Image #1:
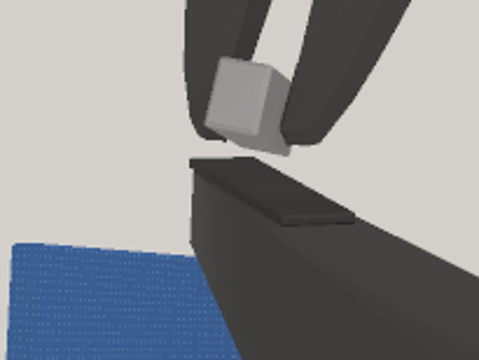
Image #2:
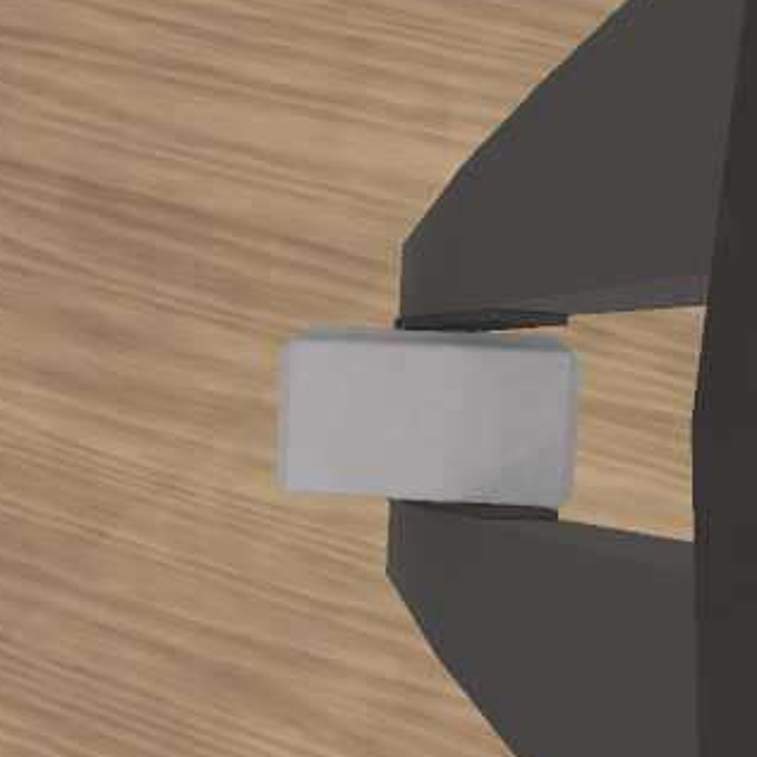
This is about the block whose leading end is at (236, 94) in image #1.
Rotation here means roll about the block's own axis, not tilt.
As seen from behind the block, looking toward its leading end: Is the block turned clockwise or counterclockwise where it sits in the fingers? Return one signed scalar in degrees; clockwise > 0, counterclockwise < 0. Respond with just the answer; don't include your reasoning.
-7.6

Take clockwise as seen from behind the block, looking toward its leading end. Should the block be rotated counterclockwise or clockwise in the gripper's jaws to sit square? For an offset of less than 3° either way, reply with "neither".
Clockwise

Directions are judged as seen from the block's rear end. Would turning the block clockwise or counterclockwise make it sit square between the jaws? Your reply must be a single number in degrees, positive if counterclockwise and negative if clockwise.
-7.6

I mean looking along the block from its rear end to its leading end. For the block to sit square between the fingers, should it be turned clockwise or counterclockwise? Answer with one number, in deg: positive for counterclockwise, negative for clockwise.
-7.6
